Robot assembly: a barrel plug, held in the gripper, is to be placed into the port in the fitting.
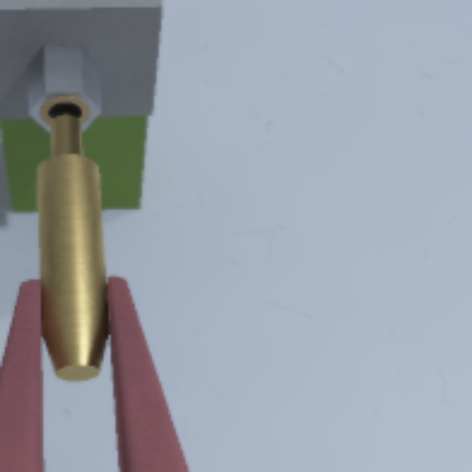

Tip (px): (65, 120)
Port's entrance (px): (65, 112)
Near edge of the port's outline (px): (64, 101)
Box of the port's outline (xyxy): [48, 101, 81, 122]
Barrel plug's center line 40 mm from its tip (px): (75, 323)
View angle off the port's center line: 52°
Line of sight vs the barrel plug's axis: 53°
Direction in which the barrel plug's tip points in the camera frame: [-0.07, -0.90, 0.42]
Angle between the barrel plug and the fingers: 19°
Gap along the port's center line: 1.8 mm
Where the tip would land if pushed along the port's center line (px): (65, 112)
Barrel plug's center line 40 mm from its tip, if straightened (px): (73, 323)
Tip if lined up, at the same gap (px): (65, 120)
